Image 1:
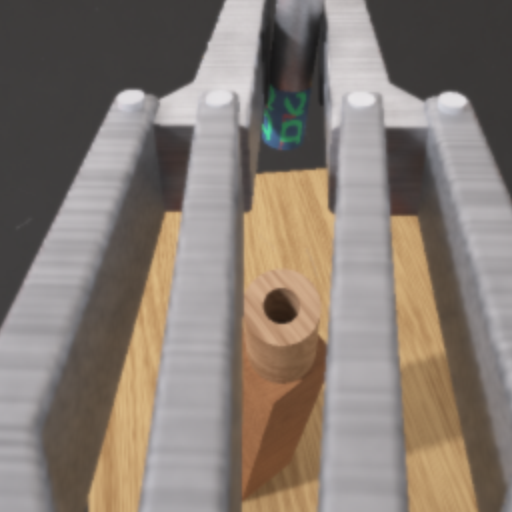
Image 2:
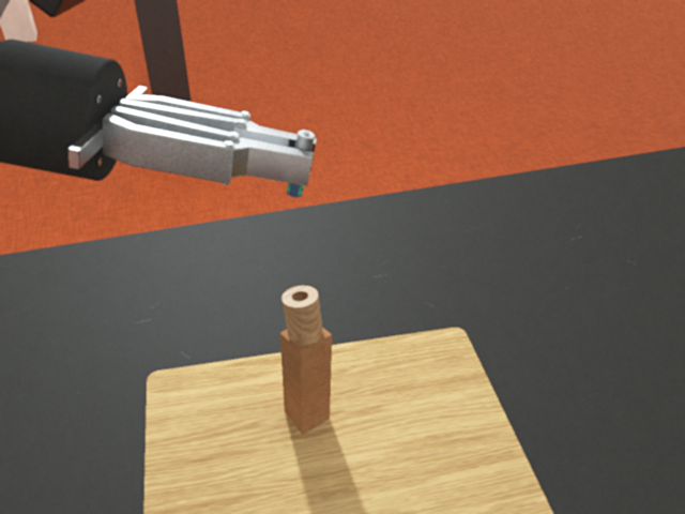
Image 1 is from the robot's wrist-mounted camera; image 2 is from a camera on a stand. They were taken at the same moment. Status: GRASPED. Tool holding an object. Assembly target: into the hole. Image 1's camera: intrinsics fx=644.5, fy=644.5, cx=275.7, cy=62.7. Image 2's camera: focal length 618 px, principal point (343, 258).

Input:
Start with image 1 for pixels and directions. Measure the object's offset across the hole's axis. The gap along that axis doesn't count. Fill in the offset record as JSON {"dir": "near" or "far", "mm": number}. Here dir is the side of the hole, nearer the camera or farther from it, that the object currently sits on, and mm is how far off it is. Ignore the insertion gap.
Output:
{"dir": "far", "mm": 6.2}

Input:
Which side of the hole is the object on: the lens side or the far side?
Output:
the far side

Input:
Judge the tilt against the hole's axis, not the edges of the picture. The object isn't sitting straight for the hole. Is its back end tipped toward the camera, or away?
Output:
Away
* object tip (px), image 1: (282, 138)
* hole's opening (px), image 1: (281, 305)
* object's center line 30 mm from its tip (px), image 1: (296, 31)
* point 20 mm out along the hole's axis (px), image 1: (281, 278)
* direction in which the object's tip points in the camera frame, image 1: [-0.10, 0.88, 0.47]
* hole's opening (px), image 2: (300, 296)
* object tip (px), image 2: (294, 193)
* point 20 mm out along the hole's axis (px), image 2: (296, 273)
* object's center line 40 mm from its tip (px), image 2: (305, 139)
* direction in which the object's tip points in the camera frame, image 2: [-0.21, 0.76, 0.61]
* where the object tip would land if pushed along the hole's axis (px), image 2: (308, 295)
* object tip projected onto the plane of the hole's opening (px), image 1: (281, 288)

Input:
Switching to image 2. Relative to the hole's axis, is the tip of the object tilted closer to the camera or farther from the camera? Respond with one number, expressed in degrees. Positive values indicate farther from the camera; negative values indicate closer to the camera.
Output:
8

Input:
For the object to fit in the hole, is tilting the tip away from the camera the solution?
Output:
No
